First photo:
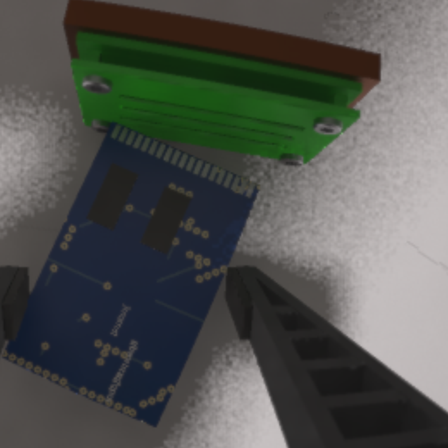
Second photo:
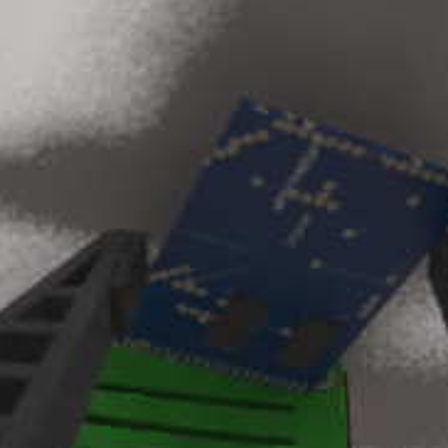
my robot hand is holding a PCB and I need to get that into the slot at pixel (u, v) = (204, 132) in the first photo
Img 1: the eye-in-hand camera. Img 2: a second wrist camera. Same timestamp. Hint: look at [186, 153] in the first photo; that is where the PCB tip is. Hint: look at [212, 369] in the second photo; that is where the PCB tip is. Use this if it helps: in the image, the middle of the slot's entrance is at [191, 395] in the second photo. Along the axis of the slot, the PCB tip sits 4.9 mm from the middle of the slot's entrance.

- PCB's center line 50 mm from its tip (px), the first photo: [102, 341]
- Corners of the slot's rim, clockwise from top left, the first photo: [121, 117], [285, 146], [283, 148], [122, 119]
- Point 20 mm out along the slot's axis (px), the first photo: [191, 213]
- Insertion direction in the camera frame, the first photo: [0.18, -0.95, 0.24]
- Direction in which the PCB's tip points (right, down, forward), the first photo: [0.41, -0.88, 0.23]
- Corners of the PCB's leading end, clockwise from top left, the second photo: [114, 338], [306, 389], [306, 396], [113, 345]
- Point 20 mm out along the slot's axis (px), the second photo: [202, 336]
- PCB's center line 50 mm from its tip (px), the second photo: [326, 204]
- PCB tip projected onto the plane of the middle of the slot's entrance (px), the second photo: [209, 383]
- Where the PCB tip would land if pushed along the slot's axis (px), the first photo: [189, 134]

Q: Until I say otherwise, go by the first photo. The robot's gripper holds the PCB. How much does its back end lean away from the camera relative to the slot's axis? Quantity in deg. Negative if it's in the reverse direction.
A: -1

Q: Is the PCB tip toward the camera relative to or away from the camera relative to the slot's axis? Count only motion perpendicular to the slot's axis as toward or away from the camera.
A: Away

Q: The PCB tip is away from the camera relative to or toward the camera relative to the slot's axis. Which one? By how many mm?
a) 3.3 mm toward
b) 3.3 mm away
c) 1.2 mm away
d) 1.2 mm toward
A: b

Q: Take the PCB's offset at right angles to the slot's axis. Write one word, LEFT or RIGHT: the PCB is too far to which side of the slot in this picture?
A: LEFT

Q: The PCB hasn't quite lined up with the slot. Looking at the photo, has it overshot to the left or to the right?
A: It has overshot to the left.

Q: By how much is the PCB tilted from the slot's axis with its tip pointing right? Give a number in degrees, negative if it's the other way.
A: +14

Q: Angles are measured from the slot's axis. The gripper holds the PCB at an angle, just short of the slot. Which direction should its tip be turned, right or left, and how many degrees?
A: Left, 14 degrees
